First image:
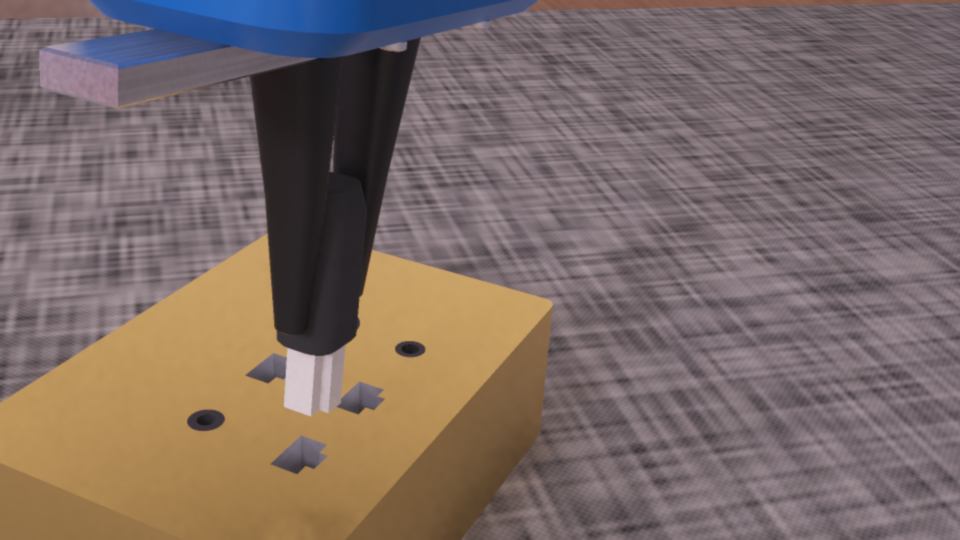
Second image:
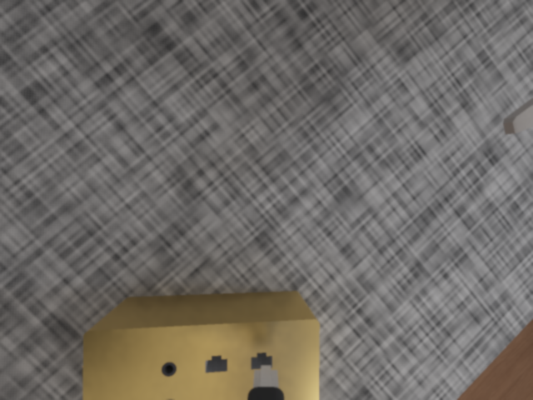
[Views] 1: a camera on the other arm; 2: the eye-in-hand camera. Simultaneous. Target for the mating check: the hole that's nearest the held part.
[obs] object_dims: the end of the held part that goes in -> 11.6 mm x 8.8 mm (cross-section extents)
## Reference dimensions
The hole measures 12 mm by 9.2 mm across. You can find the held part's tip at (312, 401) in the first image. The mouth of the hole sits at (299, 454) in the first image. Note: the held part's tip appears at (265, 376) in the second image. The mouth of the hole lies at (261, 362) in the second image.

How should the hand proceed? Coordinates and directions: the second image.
Tilt the held part's back end 7° to the right, pivoting on its tip. Move the held part 1.1 mm to the left and 3.9 mm away from the viewer. Then push it straight in.
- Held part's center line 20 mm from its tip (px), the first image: (318, 316)
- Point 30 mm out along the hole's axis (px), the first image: (296, 338)
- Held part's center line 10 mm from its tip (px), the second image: (265, 392)
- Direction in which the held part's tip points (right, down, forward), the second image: [0.00, 0.00, 1.00]
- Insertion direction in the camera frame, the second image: [-0.12, -0.01, 0.99]
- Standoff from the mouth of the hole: 15.9 mm
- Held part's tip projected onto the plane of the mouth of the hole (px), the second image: (262, 355)
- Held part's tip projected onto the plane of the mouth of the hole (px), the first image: (313, 461)
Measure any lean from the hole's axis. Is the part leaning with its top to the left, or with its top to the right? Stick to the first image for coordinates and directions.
Top to the right
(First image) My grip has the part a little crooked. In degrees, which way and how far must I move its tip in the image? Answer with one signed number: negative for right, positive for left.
-4°
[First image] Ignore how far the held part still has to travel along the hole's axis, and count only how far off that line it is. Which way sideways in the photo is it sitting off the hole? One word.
right
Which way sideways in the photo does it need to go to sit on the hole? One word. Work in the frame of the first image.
left
